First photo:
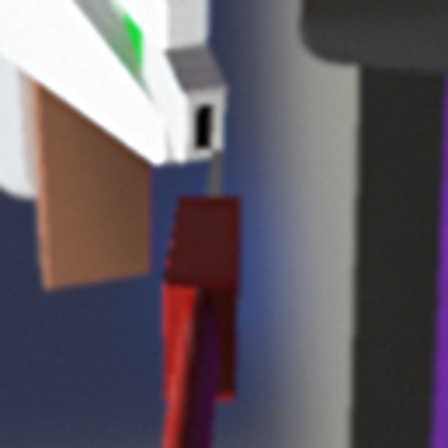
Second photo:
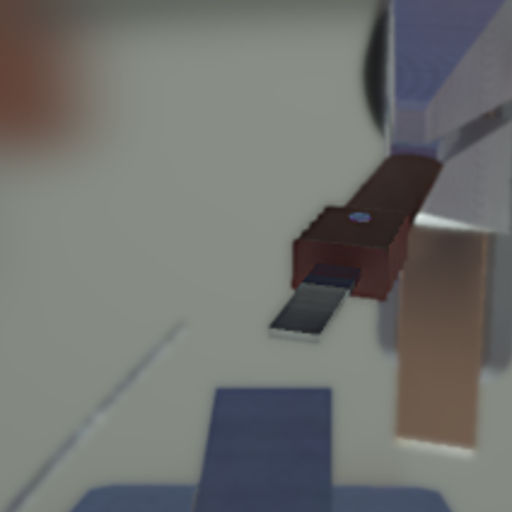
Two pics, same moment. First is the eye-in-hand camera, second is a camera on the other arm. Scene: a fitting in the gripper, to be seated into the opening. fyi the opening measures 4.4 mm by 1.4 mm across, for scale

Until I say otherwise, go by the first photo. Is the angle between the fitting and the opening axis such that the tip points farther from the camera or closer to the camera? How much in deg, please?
farther, 19 degrees

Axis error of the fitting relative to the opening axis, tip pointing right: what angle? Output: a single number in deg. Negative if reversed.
11

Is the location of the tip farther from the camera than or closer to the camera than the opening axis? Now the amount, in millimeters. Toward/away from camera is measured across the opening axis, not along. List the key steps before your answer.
The first photo: tip at x=217, y=171, opening at x=204, y=127
The second photo: tip at x=292, y=336, opening at x=275, y=407
Let g be the gap along the axis, d the offset away from the first photo's camera, and s the offset to the right in the first photo
s ≈ -0.4 mm
In the first photo it looks 3.7 mm out along the axis: 0.61 g + 0.79 d = 3.7
In the second photo it looks 0.8 mm across the axis (right is positive): -0.97 d + 0.26 s = 0.8
Solving: g = 7.3 mm, d = -0.9 mm
=> closer, 0.9 mm

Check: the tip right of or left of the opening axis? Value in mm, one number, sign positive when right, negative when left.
-0.4

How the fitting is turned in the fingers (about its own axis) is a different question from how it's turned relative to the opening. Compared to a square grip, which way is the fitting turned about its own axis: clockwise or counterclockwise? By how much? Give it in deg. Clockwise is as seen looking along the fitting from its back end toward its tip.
0 degrees
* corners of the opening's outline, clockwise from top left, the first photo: x=196, y=106, x=212, y=104, x=211, y=147, x=195, y=149
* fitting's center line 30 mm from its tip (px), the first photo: x=195, y=377
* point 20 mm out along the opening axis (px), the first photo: x=271, y=281
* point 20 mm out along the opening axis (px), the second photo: x=290, y=222
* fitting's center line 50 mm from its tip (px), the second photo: x=405, y=174
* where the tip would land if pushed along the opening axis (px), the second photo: x=287, y=416
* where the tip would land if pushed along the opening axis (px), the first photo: x=195, y=121

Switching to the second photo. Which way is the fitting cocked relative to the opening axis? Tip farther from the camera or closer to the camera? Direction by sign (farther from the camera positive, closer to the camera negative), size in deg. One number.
-17
